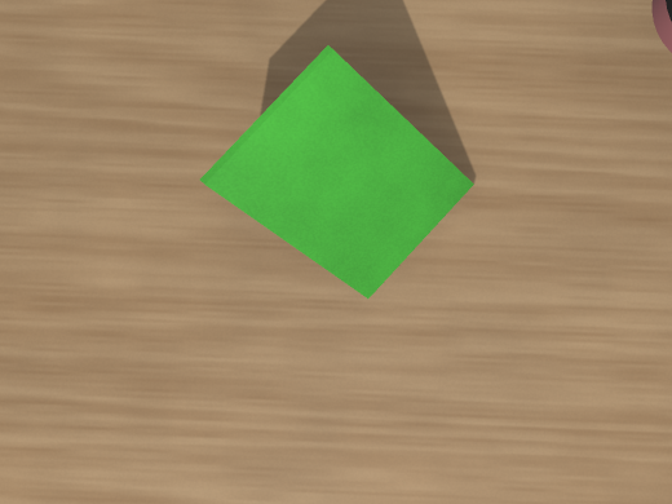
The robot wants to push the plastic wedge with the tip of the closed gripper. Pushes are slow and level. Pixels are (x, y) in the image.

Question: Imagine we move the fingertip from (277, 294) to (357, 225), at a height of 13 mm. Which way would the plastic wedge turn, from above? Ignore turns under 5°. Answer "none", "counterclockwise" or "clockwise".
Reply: counterclockwise
